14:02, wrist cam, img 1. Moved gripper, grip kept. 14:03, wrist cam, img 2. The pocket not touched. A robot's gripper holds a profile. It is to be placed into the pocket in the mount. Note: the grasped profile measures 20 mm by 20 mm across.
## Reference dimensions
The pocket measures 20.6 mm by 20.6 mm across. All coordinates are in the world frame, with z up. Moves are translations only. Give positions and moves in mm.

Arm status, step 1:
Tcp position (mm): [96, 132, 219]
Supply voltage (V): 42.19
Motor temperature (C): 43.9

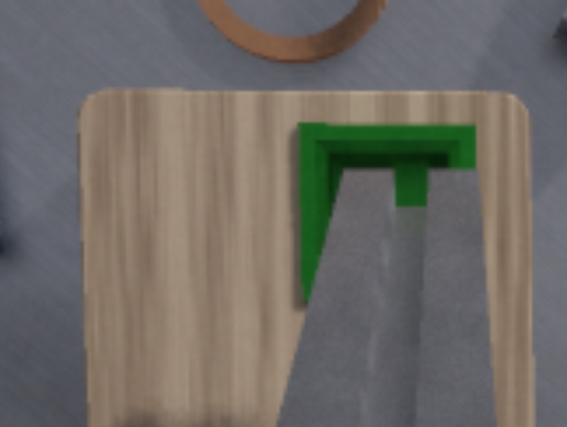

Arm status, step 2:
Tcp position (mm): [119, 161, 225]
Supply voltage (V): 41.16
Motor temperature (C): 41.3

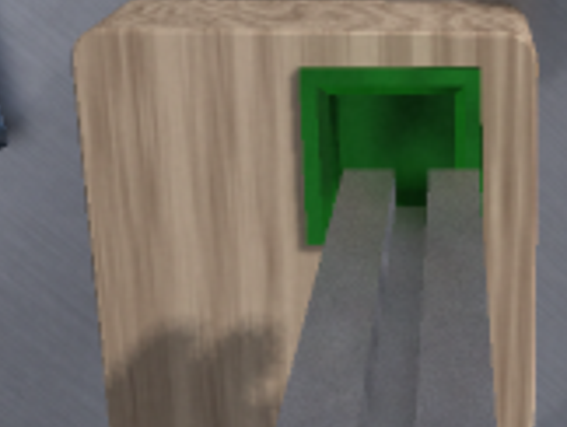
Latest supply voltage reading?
41.16 V
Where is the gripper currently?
[119, 161, 225]
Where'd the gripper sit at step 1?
[96, 132, 219]
